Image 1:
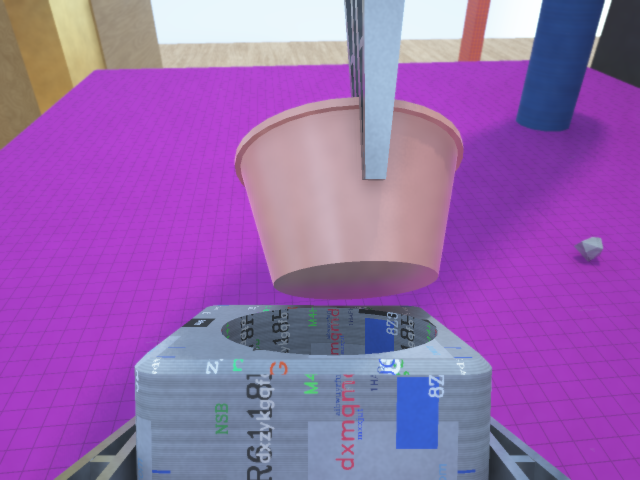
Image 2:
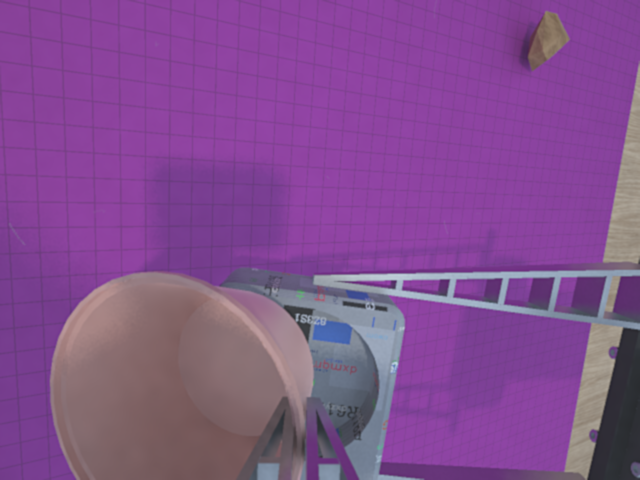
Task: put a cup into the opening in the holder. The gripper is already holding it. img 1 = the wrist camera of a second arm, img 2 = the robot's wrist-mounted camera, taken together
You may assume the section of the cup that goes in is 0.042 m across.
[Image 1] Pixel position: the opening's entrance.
(328, 326)
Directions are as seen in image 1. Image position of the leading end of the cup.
(355, 283)
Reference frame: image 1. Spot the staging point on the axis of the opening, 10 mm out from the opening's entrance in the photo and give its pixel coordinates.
(329, 281)
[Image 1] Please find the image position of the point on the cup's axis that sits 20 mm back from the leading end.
(350, 211)
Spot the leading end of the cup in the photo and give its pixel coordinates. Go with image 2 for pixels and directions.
(241, 364)
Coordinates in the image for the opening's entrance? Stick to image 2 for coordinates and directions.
(299, 386)
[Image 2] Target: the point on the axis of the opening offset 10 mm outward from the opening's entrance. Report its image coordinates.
(299, 401)
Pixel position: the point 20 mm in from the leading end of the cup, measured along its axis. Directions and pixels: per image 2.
(201, 393)
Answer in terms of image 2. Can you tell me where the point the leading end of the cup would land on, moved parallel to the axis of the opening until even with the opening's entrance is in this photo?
(245, 355)
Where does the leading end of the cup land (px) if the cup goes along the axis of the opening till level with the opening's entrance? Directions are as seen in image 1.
(354, 312)
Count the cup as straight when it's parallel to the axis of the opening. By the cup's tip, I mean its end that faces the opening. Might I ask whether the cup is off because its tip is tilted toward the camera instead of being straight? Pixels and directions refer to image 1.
Yes
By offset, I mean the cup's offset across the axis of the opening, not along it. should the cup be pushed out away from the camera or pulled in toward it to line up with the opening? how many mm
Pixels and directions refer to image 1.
pulled in toward the camera, 17 mm
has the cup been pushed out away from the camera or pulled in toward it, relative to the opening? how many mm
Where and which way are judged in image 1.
pushed out away from the camera, 17 mm
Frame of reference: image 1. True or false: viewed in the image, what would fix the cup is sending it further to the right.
False
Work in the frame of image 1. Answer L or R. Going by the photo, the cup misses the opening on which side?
R
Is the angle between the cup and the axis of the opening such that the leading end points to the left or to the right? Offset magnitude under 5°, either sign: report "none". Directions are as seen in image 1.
none
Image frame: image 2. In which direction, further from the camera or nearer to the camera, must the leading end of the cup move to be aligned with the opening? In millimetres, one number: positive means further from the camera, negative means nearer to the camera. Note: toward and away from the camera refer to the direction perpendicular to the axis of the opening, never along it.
6
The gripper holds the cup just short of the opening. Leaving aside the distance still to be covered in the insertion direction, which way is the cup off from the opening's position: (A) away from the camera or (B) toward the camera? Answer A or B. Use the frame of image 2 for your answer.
B
